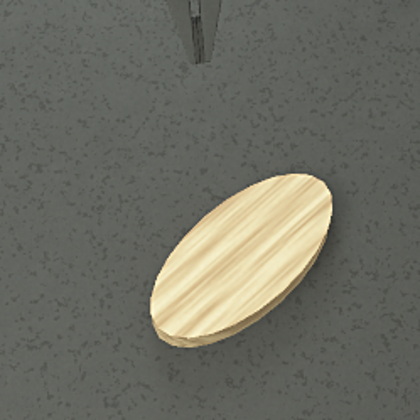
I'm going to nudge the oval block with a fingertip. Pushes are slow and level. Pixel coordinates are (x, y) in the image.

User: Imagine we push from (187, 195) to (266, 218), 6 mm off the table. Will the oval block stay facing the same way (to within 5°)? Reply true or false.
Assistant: false
